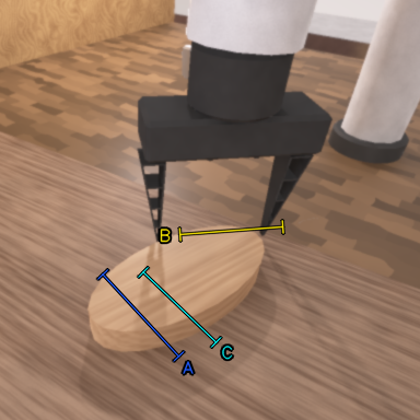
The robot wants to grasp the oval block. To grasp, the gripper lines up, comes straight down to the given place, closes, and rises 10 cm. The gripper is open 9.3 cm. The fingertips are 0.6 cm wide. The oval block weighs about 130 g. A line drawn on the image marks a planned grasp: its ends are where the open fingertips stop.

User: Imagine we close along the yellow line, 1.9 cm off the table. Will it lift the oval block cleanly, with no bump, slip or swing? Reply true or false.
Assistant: false
